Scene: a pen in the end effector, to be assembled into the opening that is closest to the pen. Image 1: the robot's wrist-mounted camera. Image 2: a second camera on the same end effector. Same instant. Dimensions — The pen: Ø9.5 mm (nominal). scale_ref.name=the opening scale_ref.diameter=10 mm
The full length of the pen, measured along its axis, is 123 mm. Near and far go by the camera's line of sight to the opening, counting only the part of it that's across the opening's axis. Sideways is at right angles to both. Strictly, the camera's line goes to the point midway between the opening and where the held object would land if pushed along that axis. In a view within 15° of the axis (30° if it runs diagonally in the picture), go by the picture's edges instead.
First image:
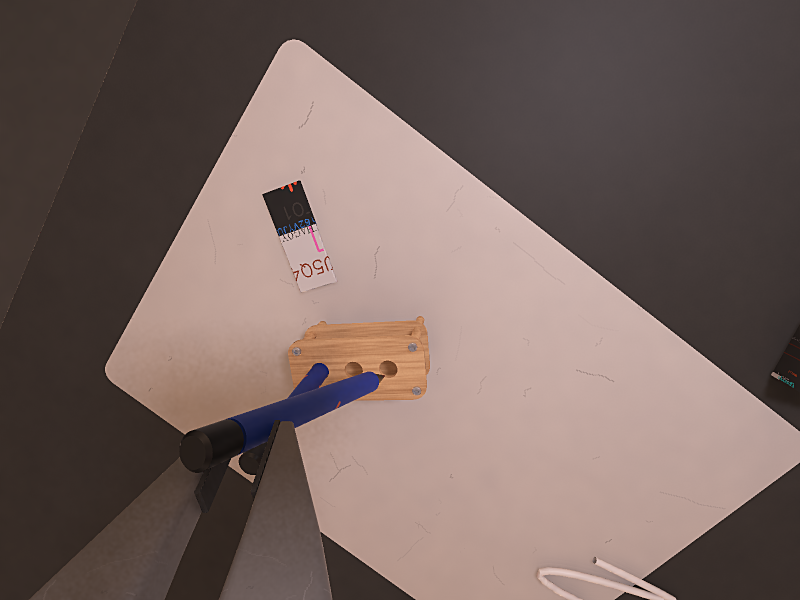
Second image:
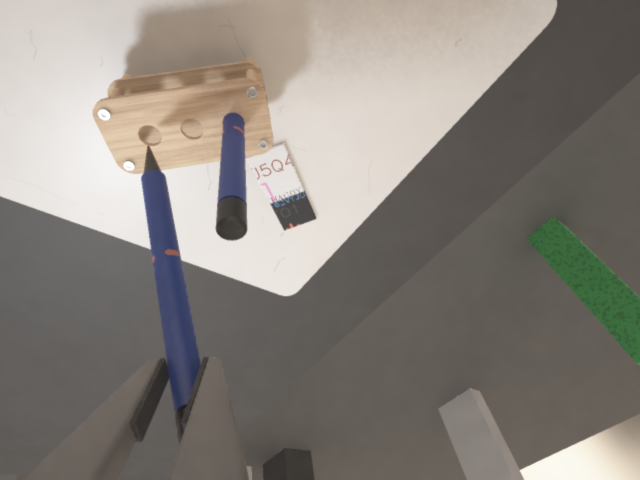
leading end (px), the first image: (383, 376)
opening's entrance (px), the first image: (388, 369)
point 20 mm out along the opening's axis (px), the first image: (381, 387)
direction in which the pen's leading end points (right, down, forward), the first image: [0.31, 0.05, 0.95]
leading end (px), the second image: (148, 146)
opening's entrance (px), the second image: (150, 135)
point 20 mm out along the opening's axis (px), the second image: (141, 157)
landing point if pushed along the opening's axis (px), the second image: (152, 136)
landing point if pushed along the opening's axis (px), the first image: (387, 368)

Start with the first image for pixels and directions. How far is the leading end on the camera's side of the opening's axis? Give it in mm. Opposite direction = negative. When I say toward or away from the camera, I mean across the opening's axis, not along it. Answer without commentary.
0.4

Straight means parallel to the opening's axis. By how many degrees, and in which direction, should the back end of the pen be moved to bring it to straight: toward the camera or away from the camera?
13°, away from the camera

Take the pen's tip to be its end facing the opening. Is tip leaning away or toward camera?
away

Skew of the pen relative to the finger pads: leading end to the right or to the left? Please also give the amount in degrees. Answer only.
right, 18°

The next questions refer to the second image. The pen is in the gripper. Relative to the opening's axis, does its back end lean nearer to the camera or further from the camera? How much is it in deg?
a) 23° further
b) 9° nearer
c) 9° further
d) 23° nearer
c

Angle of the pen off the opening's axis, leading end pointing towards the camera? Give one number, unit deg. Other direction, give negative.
9
